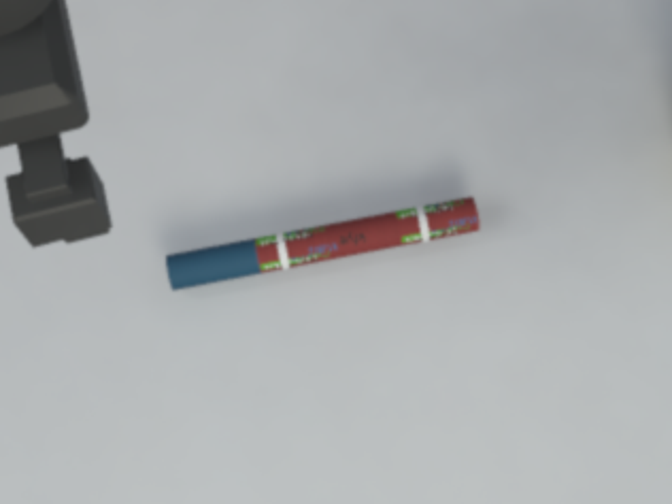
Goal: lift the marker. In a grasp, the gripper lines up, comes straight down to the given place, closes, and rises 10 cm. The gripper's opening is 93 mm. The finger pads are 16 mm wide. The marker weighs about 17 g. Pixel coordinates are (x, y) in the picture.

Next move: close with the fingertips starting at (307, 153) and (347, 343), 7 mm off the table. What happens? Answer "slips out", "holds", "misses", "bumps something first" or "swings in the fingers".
holds
